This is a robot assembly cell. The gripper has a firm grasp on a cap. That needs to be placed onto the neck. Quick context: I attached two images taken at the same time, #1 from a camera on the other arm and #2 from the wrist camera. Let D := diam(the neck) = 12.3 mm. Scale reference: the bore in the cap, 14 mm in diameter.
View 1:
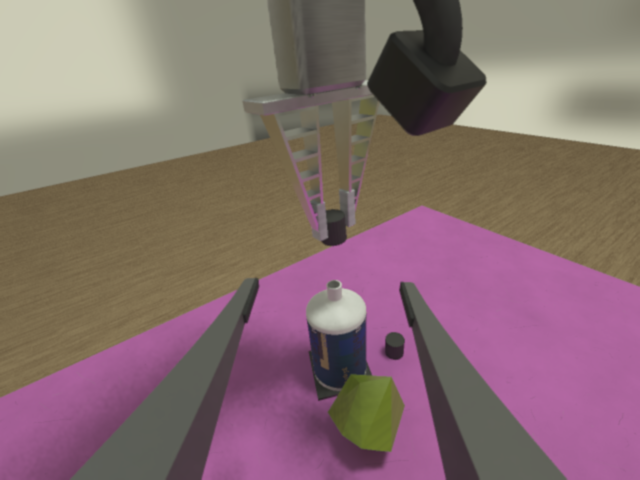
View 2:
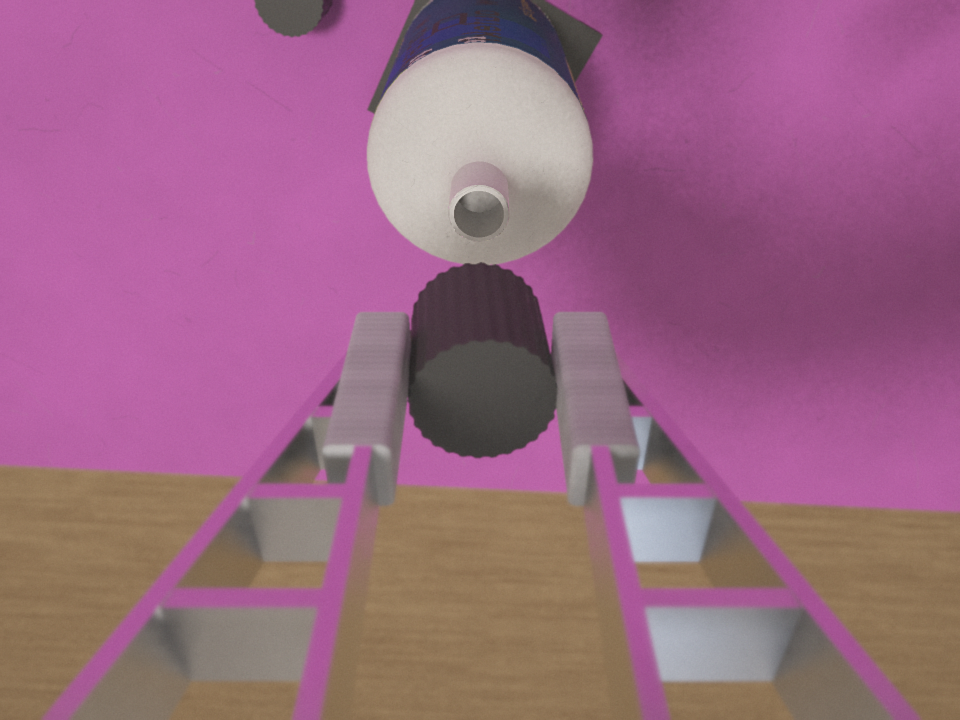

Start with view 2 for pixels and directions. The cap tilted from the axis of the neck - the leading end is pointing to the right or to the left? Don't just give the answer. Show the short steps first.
Leading end at (476, 319)
10 mm back along its center line: (479, 359)
If it were straight, that would be at (475, 359)
The difference has a component of 4.3 px to the right
At about 7.31 px/mm, that's 4.3 / 7.31 = 0.6 mm
Its back end leans asin(0.6 / 10) = 3° that way, so its leading end points to the left
=> left

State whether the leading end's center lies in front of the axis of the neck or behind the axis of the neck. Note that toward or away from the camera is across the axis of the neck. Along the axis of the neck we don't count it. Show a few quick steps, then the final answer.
View 2: leading end at (476, 319), neck at (478, 214)
View 1: leading end at (333, 238), neck at (334, 284)
Let g be the gap along the axis, d the offset away from view 2's camera, and s the offset to the right in view 2
s ≈ -0.1 mm
In view 2 it looks 15.3 mm out along the axis: 0.42 g + 0.91 d = 15.3
In view 1 it looks 32.9 mm out along the axis: 0.78 g + 0.5 d - 0.38 s = 32.9
Solving: g = 44.5 mm, d = -3.7 mm
=> in front

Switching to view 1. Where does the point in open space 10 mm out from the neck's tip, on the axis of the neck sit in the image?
(333, 274)

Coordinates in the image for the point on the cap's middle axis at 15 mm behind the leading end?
(331, 221)

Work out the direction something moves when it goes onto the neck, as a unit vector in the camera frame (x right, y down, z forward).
[0.06, 0.85, 0.52]

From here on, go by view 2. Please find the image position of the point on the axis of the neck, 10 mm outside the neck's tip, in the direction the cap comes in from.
(478, 237)

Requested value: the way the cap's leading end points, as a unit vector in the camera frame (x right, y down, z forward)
[-0.05, -0.58, 0.81]

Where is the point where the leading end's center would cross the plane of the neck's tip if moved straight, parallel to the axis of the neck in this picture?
(478, 196)

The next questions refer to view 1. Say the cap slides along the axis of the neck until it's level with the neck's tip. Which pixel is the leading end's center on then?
(337, 286)
